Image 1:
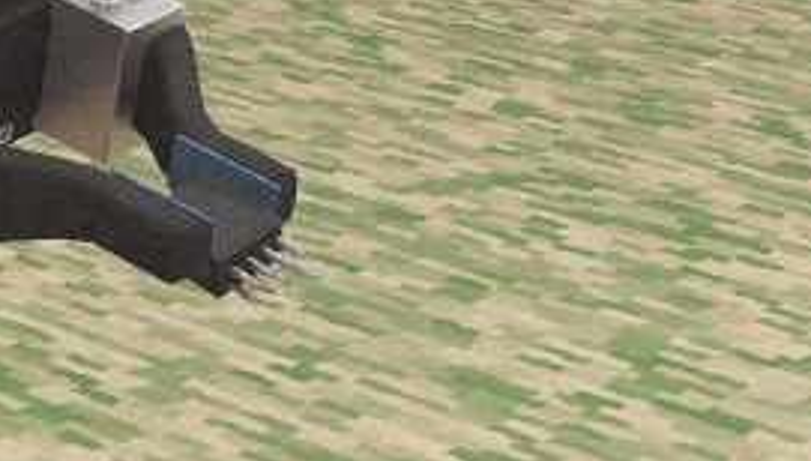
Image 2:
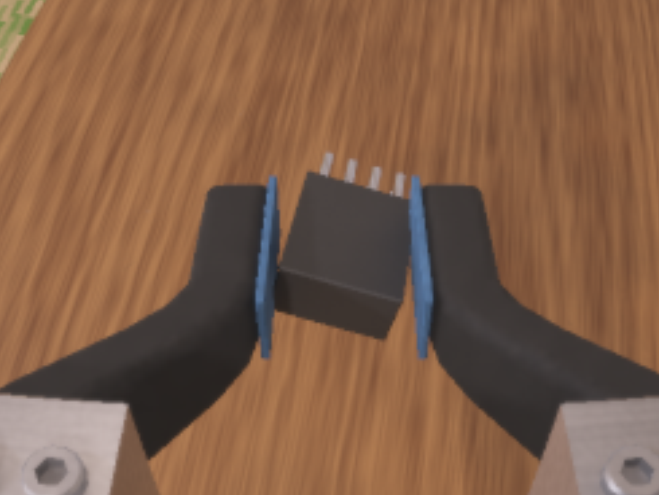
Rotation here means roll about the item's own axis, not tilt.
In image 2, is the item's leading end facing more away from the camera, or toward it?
Away
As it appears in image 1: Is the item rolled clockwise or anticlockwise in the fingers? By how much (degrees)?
Anticlockwise, 14 deg
